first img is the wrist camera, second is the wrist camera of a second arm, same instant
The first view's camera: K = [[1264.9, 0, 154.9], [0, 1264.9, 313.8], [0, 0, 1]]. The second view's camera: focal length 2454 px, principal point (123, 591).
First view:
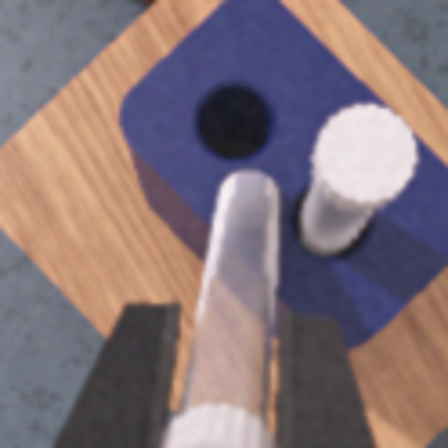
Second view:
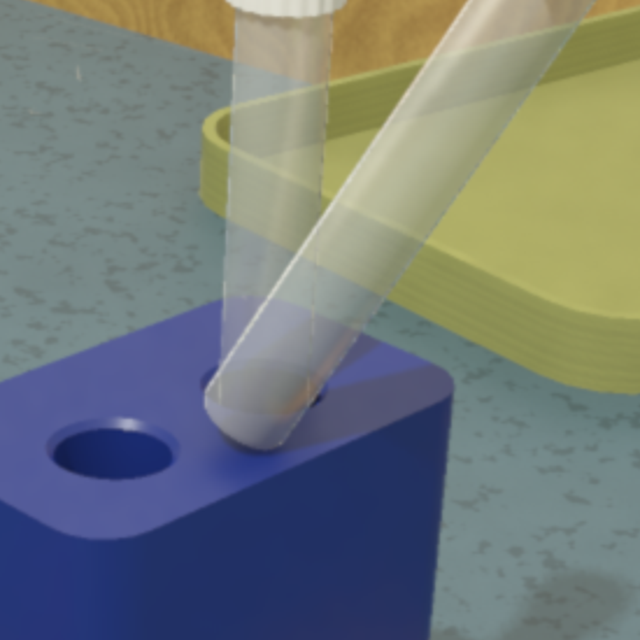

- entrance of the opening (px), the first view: (235, 121)
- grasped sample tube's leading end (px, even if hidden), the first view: (249, 198)
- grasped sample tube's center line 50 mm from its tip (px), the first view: (234, 328)
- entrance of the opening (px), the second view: (113, 448)
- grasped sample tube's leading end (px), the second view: (240, 421)
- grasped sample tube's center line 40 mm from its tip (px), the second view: (462, 100)
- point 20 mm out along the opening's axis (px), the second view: (117, 264)
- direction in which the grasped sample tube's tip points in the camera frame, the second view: [-0.49, 0.72, 0.49]
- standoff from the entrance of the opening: 2.2 mm
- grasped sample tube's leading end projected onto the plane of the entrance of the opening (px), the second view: (239, 441)
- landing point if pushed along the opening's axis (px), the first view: (249, 200)
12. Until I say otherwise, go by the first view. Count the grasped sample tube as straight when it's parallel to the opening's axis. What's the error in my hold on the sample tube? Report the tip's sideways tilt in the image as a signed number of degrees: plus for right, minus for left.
3.4°
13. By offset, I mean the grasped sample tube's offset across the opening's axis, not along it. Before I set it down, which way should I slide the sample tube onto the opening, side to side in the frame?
Left
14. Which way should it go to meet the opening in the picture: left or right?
Left
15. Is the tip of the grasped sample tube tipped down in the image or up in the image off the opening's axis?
up
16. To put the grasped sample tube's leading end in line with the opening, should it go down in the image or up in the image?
up
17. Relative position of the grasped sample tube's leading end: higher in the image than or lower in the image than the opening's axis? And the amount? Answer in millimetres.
lower, 12.8 mm
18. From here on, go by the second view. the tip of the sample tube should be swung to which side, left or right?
right
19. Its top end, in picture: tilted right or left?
right
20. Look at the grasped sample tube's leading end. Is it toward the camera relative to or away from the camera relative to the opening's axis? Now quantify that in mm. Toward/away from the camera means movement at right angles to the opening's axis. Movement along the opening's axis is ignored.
away, 2.6 mm
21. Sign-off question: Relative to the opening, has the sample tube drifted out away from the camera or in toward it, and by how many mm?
Out away from the camera, 2.6 mm
